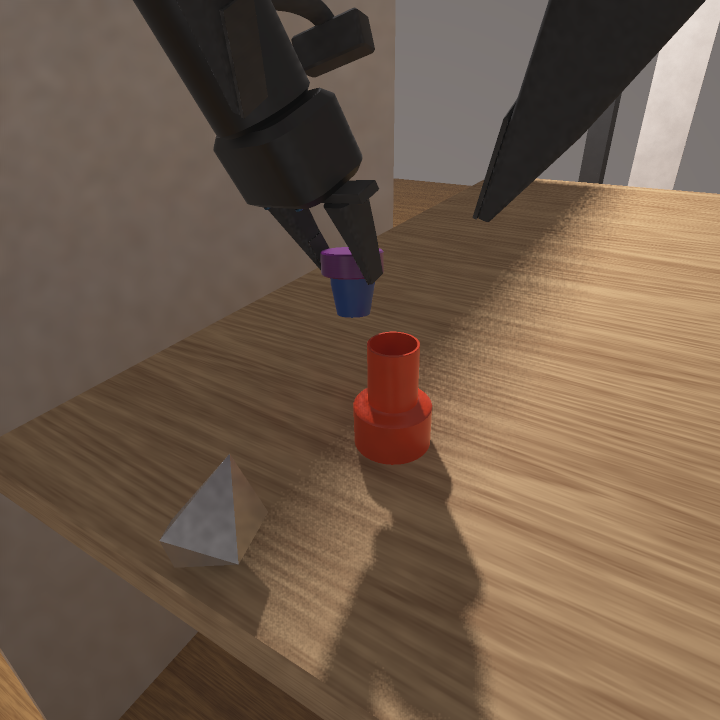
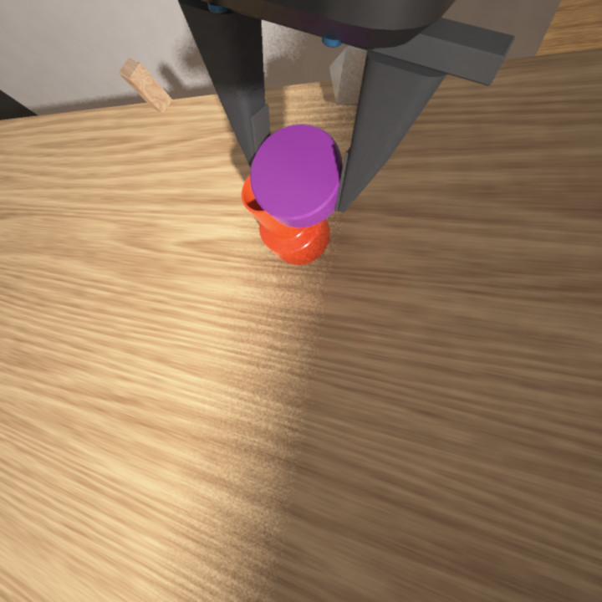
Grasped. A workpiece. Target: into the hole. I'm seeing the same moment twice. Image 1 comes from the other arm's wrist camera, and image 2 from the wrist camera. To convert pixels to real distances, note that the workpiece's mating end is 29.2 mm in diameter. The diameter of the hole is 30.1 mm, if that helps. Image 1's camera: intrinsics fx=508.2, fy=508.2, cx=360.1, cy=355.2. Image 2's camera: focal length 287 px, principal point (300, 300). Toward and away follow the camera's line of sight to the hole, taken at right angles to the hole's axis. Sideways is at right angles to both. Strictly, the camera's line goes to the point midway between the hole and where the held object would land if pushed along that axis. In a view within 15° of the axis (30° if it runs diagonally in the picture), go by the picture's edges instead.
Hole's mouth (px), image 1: (393, 343)
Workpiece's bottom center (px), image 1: (353, 313)
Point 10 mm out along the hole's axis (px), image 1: (393, 329)
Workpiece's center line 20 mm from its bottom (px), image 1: (352, 284)
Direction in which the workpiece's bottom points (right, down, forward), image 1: [0.02, 0.95, 0.33]
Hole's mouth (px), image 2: (264, 189)
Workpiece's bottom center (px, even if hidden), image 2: (313, 204)
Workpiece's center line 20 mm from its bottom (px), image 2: (305, 190)
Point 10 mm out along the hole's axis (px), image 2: (257, 180)
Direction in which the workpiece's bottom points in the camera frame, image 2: [0.24, 0.01, 0.97]
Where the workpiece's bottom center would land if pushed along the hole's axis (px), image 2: (316, 210)
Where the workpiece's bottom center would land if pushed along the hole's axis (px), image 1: (353, 322)
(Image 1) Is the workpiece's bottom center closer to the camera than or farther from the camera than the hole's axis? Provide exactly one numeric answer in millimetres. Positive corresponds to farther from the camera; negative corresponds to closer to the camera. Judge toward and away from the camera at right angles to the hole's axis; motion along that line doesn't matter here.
+30.1
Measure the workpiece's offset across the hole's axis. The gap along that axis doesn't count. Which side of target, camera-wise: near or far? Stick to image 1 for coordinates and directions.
Far.
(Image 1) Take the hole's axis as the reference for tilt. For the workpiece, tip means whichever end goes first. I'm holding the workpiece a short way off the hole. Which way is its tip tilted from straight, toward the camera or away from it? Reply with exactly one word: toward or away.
toward
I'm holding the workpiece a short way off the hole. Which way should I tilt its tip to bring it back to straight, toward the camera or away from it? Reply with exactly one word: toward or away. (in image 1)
away
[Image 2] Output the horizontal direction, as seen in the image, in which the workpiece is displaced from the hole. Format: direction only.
right
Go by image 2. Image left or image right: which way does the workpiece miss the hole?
Image right
